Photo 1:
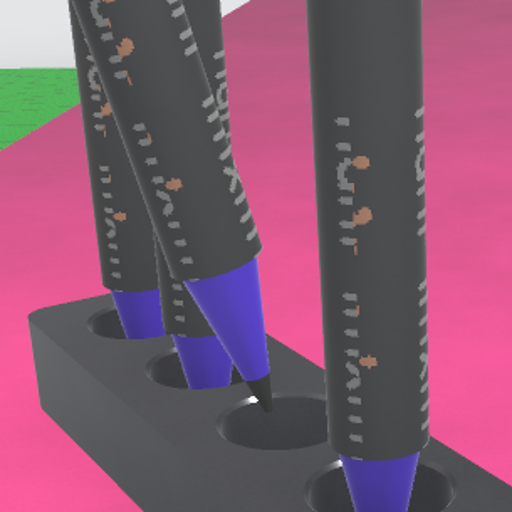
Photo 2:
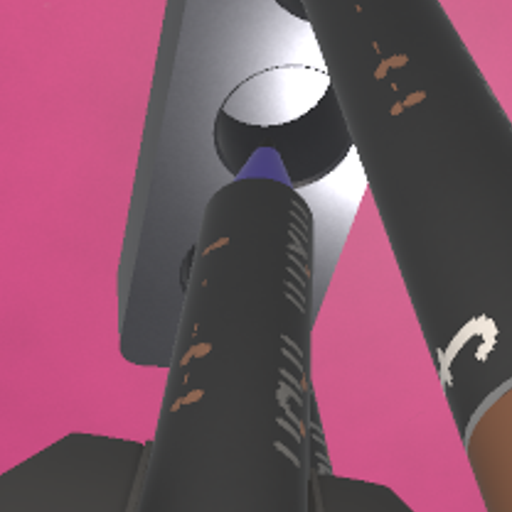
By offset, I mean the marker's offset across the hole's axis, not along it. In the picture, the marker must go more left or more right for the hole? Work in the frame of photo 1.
More right

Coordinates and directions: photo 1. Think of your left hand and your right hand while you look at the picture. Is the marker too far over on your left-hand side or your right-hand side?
It's too far over on the left-hand side.

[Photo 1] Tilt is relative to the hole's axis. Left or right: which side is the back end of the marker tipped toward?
Left

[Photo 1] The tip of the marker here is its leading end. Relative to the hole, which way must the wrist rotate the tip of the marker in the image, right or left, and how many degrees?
Left, 14 degrees

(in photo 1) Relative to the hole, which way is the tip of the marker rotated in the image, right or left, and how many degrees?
Right, 14 degrees

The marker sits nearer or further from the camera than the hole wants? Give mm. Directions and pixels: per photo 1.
Nearer, 2.2 mm.

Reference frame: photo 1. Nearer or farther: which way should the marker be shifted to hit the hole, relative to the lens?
Farther

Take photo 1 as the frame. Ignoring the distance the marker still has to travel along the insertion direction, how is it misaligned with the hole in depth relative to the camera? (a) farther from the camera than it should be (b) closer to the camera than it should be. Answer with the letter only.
b
